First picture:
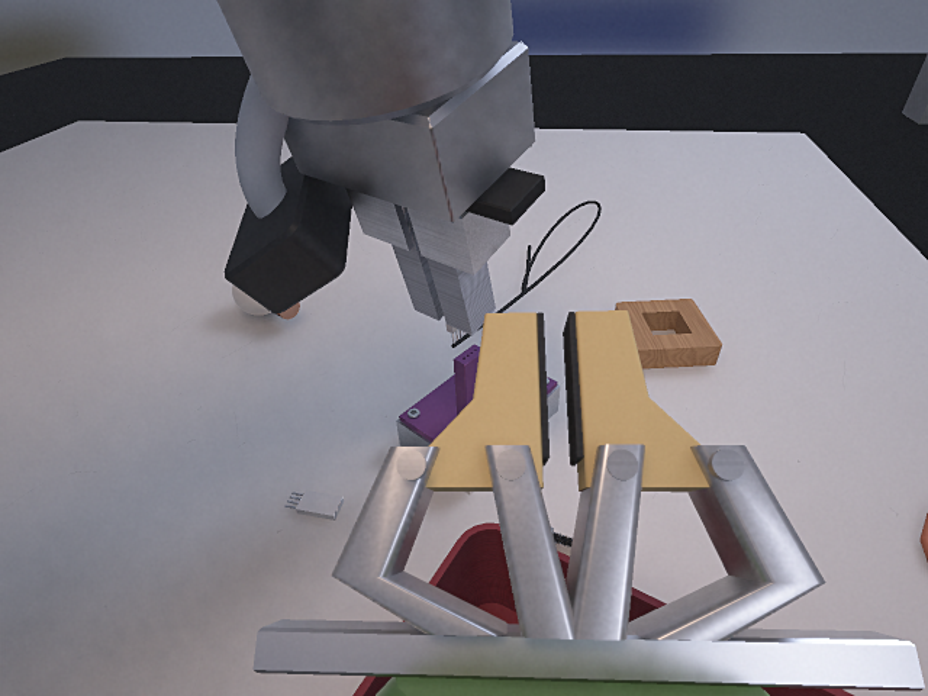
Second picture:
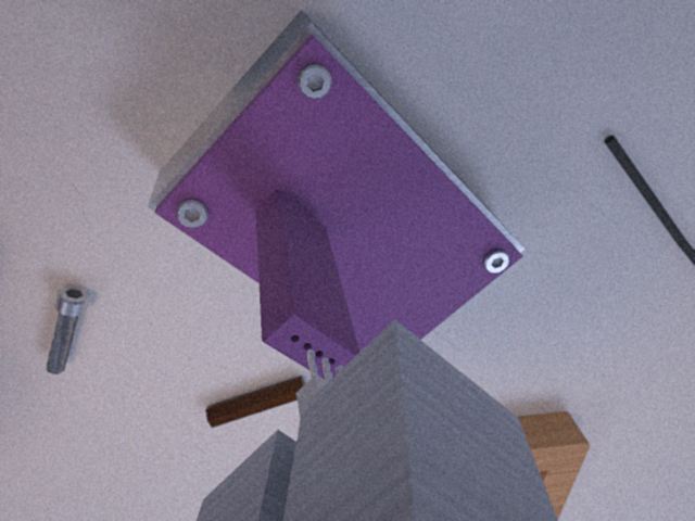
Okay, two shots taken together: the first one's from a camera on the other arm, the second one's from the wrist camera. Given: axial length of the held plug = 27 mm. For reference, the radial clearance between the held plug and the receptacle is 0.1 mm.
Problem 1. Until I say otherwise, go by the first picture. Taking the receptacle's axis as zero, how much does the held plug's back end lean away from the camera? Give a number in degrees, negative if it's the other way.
0
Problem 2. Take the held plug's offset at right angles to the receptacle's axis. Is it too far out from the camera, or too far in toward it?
Too far out from the camera, 1.6 mm.
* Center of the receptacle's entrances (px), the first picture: (469, 354)
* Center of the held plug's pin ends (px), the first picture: (458, 338)
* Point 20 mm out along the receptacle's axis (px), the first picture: (468, 318)
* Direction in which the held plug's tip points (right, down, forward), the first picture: [0.08, 0.79, 0.61]
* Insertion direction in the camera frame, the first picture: [0.04, 0.78, 0.62]
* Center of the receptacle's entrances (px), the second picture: (313, 350)
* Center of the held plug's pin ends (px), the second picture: (332, 364)
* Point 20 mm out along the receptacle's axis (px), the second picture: (332, 462)
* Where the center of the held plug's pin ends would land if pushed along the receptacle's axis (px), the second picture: (324, 326)
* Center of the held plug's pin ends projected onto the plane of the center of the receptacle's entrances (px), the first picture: (459, 352)
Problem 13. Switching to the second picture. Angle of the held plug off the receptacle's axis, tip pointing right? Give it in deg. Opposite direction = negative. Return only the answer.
-1
